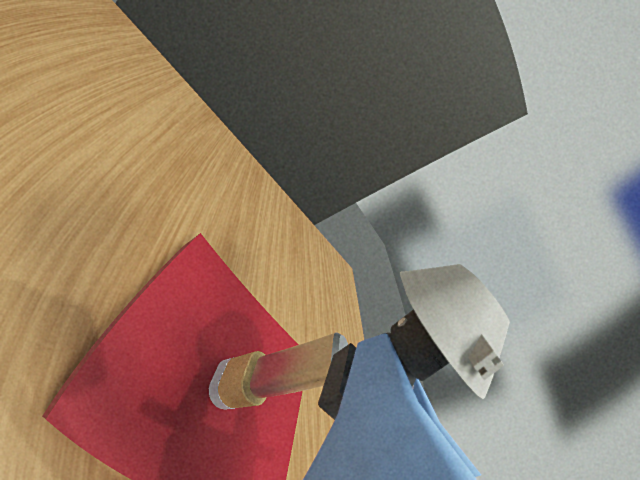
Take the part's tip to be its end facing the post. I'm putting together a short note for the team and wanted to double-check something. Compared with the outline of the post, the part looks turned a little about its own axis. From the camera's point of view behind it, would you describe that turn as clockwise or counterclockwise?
Clockwise

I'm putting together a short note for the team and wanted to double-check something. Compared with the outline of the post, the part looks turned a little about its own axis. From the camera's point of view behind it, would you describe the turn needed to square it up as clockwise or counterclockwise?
Counterclockwise

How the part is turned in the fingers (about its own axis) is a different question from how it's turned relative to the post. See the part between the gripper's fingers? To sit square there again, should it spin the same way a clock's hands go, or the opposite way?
It should spin the opposite way to a clock's hands, by 32°.

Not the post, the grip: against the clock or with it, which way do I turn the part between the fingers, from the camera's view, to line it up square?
against

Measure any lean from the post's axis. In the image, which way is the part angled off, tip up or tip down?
Tip down

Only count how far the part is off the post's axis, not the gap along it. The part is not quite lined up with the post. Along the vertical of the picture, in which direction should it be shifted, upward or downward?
Upward

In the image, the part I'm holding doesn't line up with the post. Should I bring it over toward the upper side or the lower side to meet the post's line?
upper

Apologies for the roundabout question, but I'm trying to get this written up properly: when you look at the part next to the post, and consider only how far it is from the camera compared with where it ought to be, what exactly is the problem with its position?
It's too close to the camera

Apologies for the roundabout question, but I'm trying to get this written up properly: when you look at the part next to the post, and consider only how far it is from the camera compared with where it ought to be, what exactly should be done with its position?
Move it farther from the camera

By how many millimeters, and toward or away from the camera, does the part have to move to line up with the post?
17.7 mm away from the camera.
